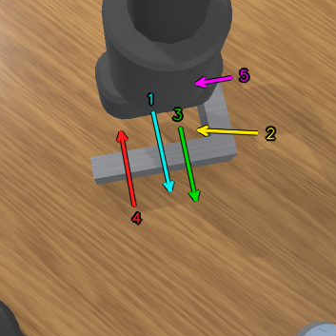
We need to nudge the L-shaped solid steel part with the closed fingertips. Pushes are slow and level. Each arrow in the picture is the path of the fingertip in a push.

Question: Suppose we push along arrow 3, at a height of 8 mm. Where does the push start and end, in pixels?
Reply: From [180, 127] to [195, 199]

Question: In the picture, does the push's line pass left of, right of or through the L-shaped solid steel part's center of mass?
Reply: Through it

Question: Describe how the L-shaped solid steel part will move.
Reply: It slides along with almost no turn.
